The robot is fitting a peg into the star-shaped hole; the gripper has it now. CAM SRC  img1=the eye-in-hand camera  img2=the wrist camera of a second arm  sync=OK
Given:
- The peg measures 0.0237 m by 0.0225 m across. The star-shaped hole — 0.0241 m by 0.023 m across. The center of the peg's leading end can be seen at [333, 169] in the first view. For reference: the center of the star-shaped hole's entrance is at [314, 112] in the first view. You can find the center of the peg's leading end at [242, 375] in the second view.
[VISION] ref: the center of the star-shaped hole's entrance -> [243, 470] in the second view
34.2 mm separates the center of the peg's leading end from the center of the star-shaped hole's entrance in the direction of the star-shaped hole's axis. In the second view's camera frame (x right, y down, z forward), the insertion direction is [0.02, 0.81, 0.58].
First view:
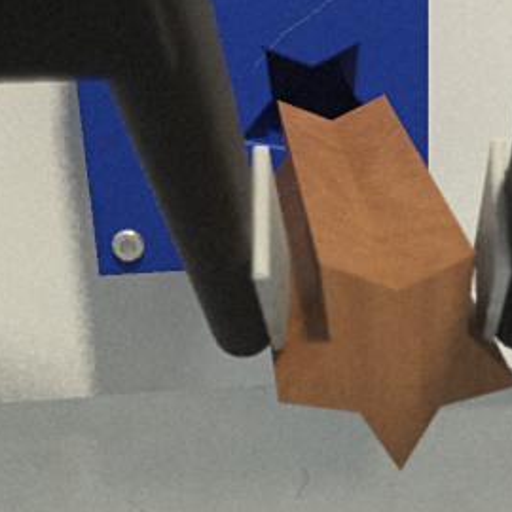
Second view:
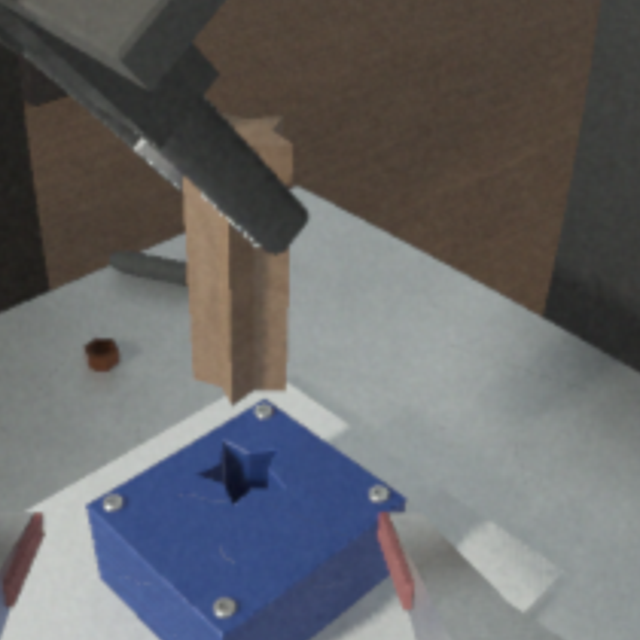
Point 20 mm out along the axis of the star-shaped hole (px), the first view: [324, 143]
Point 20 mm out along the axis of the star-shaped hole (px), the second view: [242, 417]
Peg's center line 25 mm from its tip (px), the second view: [241, 293]
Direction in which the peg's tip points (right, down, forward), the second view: [0.02, 0.81, 0.58]
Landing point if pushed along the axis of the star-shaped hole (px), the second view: [243, 470]
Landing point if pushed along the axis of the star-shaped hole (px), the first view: [314, 112]
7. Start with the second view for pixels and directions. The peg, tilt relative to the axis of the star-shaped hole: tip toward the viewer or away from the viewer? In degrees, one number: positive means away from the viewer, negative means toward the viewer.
0
